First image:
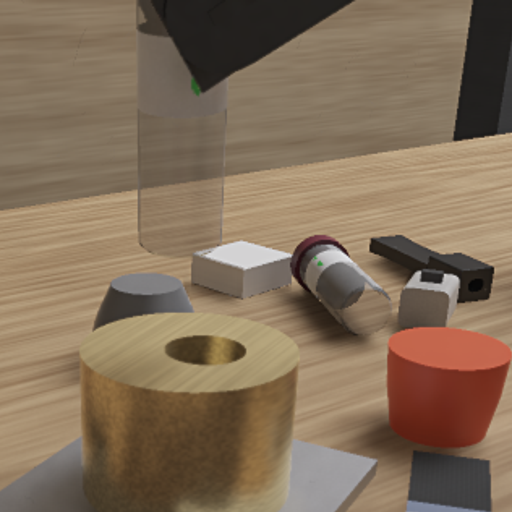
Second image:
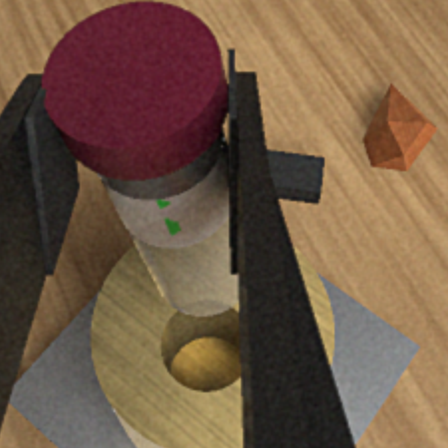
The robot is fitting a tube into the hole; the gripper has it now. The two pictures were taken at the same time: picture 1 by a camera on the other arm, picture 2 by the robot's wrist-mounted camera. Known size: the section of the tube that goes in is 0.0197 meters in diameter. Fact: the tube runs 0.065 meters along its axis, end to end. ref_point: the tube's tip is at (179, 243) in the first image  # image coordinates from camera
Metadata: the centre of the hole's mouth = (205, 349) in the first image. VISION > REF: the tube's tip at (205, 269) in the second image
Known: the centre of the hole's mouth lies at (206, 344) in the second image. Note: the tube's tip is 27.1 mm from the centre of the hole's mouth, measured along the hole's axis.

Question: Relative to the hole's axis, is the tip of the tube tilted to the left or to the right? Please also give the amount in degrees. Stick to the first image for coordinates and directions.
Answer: 0°

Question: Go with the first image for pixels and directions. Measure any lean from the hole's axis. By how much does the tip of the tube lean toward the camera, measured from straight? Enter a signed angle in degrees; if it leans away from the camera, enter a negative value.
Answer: -7°

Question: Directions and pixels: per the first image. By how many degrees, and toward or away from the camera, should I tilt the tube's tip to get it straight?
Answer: 7 degrees, toward the camera.

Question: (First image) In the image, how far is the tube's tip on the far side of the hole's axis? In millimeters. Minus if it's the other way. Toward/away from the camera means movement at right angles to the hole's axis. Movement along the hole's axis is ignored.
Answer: -1.0

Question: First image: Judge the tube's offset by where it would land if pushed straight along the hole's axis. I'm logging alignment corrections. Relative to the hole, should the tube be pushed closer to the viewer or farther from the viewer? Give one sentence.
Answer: It should be pushed farther from the viewer.
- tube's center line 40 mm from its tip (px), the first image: (182, 68)
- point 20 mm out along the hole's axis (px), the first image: (208, 271)
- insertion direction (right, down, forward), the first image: [0.01, 0.90, 0.44]
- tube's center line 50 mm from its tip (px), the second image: (154, 134)
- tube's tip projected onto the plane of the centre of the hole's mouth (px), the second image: (208, 313)
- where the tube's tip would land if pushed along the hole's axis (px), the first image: (177, 350)
